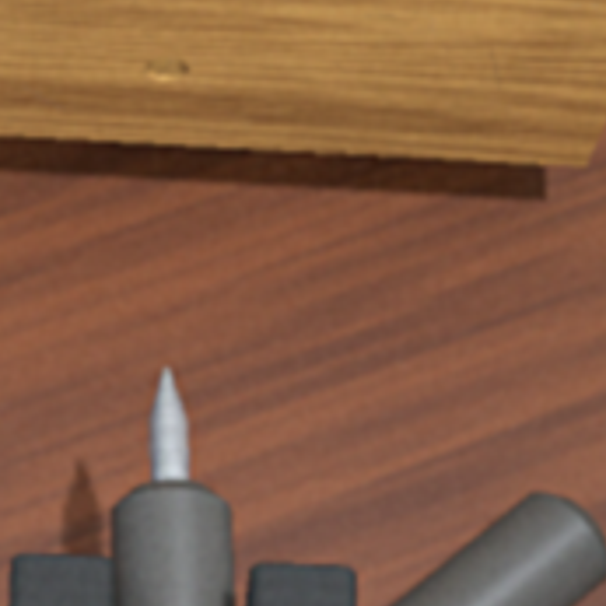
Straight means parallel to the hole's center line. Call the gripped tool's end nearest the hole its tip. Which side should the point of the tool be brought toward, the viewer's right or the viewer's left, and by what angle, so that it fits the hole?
The viewer's right, 2.9°
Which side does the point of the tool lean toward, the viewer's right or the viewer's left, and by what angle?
The viewer's left, 2.9°
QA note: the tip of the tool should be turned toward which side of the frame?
Right
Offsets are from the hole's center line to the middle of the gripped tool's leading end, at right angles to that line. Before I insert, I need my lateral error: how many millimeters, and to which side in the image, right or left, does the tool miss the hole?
0.8 mm, right
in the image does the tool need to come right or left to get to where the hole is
left
